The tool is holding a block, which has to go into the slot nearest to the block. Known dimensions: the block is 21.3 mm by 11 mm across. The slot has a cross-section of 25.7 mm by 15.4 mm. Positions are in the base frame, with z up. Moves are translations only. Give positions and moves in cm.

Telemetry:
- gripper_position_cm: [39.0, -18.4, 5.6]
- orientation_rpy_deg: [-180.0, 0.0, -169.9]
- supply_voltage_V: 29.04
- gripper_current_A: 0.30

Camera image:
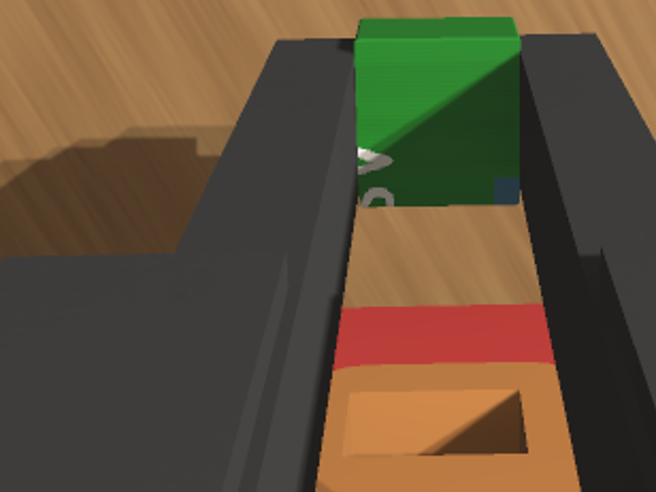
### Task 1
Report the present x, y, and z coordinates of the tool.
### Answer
[39.0, -18.4, 5.6]

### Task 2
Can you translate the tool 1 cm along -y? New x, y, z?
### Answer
[39.0, -19.4, 5.6]
